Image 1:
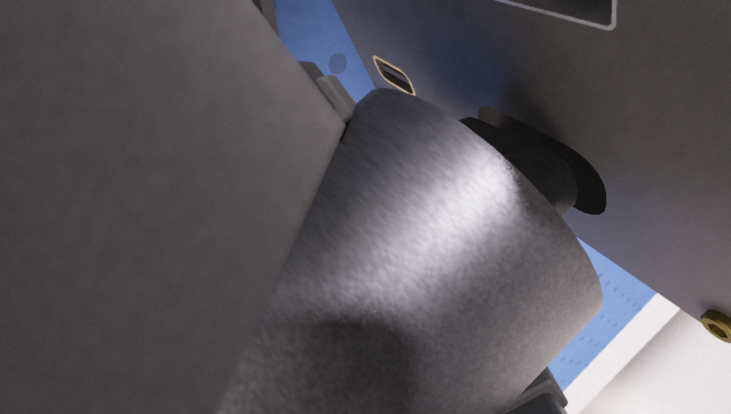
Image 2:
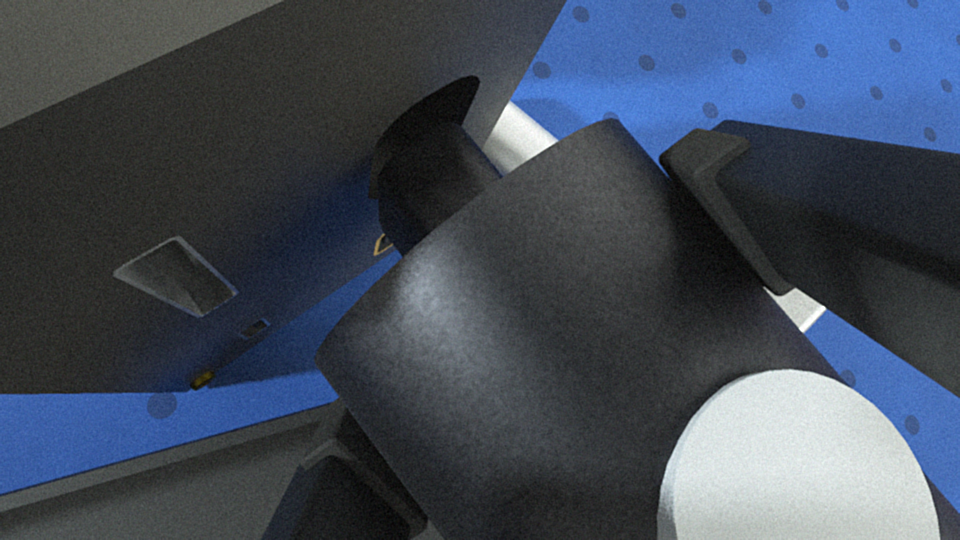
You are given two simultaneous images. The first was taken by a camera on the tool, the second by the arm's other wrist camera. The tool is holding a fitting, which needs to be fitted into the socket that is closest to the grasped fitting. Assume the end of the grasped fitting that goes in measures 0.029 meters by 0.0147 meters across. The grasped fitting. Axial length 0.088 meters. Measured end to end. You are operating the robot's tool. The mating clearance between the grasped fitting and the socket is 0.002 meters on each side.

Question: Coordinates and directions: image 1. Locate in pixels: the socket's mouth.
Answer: (534, 158)
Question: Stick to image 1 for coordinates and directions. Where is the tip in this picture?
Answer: (514, 156)
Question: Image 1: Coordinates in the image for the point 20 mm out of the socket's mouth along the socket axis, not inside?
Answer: (460, 220)
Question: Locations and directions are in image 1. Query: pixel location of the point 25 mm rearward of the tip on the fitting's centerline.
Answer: (425, 242)
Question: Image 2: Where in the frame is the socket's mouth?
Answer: (419, 145)
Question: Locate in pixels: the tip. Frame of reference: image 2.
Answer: (415, 179)
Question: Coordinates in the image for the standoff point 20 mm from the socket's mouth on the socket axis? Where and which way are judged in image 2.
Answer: (496, 246)
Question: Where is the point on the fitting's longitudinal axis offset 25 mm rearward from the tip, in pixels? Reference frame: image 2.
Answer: (515, 305)
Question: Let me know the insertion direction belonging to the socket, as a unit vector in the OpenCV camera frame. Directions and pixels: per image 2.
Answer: [-0.60, -0.80, 0.03]
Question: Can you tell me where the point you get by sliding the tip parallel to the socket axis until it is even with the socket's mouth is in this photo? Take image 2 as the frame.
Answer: (399, 159)
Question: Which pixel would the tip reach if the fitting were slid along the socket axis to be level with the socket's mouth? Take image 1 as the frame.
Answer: (530, 144)
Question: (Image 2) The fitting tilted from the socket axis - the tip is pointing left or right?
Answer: left
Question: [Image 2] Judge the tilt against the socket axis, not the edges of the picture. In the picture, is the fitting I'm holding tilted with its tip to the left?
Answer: Yes
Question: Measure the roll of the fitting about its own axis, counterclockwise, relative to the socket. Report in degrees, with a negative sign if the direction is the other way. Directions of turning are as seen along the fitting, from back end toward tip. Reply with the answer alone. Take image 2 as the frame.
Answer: 2
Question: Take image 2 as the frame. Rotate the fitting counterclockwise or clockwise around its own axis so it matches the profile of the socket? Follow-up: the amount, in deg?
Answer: 2° clockwise
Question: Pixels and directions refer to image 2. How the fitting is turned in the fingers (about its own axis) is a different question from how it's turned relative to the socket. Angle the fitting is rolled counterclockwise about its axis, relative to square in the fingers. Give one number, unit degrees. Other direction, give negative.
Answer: -30
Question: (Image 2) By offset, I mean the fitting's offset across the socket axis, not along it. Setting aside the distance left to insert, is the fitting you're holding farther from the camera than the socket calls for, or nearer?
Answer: Nearer
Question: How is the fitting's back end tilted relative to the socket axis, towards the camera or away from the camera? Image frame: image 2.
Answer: towards
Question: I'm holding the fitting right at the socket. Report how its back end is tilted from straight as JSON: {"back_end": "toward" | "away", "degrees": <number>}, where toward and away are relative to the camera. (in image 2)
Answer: {"back_end": "toward", "degrees": 5}
